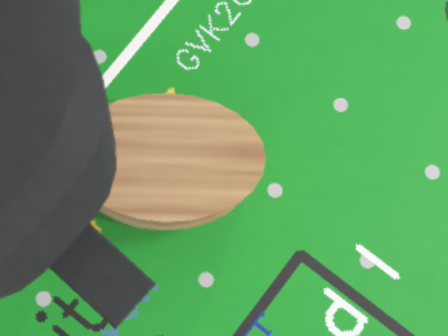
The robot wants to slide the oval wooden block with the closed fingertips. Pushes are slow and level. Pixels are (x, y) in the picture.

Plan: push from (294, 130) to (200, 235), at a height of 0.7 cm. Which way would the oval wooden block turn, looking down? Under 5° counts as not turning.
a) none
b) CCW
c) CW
c
